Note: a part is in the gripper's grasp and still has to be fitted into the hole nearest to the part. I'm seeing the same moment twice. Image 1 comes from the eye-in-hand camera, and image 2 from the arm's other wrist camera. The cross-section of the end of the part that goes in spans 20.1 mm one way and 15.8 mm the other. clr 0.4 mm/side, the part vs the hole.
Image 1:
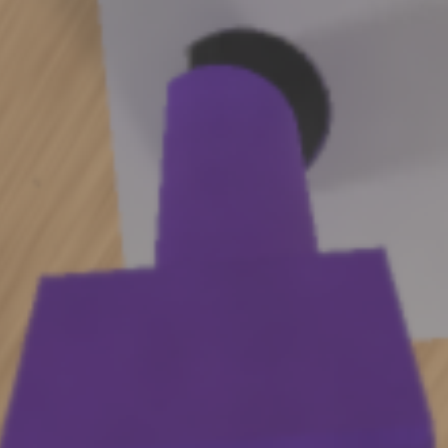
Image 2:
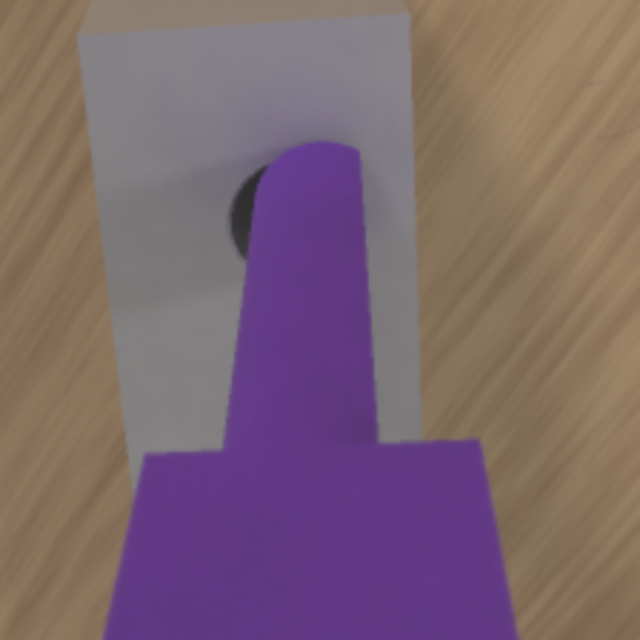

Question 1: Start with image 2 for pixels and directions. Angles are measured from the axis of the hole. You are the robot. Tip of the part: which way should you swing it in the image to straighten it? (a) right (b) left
b

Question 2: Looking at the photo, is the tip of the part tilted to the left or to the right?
To the right.

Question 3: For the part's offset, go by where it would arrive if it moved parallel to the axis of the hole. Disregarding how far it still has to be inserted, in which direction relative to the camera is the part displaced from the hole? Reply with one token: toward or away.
toward

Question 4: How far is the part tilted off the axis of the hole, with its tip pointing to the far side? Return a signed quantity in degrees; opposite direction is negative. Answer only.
1

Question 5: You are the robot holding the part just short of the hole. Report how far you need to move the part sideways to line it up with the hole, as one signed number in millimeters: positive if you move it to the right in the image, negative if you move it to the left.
-3.6 mm

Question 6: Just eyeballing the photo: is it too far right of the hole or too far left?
It's too far right.
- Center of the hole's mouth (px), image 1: (244, 112)
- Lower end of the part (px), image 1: (218, 142)
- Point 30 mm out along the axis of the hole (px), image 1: (231, 187)
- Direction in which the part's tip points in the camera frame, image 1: [-0.01, -0.19, 0.98]
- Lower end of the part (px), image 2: (323, 204)
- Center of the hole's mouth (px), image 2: (301, 223)
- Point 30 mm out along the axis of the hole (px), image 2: (312, 335)
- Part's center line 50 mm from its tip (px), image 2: (322, 408)
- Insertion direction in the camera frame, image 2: [-0.06, -0.32, 0.95]
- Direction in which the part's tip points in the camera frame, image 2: [0.00, -0.30, 0.95]
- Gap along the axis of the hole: 1.1 mm
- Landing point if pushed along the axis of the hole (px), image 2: (323, 201)
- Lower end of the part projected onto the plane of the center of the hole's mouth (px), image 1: (219, 139)
